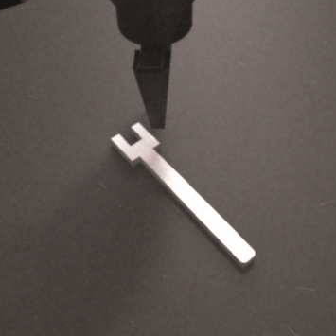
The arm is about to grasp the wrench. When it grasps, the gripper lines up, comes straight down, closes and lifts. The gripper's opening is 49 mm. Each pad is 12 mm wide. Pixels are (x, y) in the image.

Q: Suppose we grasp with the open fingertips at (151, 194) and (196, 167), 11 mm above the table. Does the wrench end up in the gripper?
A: No
